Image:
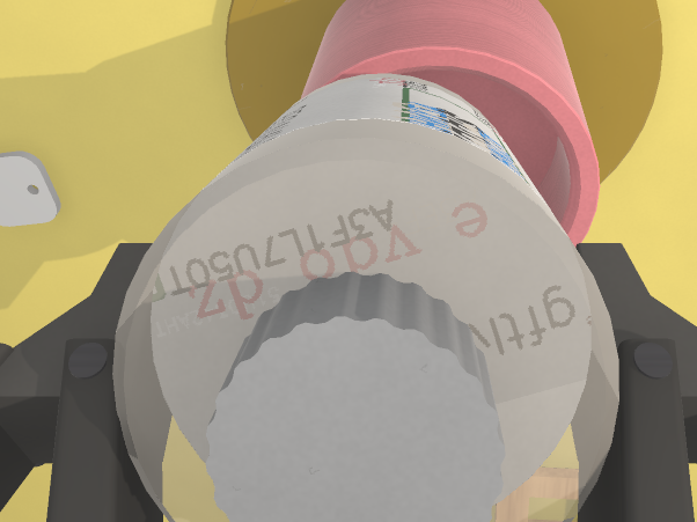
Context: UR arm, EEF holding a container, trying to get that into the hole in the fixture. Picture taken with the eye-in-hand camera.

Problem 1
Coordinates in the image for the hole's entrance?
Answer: (436, 192)

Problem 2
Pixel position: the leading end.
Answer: (382, 209)

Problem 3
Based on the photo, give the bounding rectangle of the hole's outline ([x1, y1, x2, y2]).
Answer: [305, 75, 571, 293]

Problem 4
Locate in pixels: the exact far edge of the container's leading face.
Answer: (374, 331)

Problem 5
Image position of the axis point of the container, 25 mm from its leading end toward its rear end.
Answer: (378, 247)

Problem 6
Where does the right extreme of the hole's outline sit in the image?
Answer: (569, 205)

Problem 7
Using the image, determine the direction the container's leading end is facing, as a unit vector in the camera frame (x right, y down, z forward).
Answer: [0.05, -0.14, 0.99]

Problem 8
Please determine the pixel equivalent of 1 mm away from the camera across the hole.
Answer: 3.7

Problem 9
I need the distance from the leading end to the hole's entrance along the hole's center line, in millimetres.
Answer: 11.9 mm

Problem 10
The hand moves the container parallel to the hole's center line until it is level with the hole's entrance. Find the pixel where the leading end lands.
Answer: (387, 178)

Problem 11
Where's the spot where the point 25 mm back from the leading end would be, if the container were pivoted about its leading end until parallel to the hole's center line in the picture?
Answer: (371, 291)

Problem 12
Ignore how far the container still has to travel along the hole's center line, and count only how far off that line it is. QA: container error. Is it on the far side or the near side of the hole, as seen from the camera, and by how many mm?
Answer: Near side, 2.8 mm

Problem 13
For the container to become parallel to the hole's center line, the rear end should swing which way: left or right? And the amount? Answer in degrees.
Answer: Left, 1°

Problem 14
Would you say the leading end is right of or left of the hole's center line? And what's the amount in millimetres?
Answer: Left, 11.2 mm

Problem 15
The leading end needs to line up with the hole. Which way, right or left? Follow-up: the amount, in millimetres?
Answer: Right, 11.2 mm

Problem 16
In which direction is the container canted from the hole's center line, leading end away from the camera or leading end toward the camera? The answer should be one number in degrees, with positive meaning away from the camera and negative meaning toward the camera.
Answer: 21

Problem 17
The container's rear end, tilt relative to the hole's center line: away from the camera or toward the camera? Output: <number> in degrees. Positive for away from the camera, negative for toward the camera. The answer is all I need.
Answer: -21
